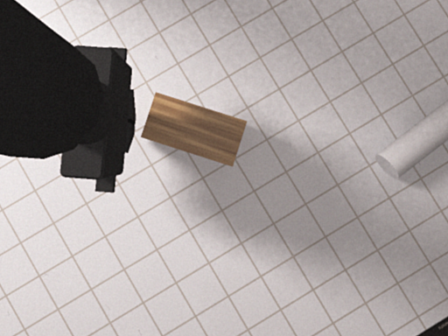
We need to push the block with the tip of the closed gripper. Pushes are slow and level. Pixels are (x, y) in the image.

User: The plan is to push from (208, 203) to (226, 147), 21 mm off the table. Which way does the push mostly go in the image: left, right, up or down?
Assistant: up

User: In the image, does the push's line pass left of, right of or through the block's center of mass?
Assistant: Right of it

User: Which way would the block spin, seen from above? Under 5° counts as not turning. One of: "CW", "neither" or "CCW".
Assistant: CCW
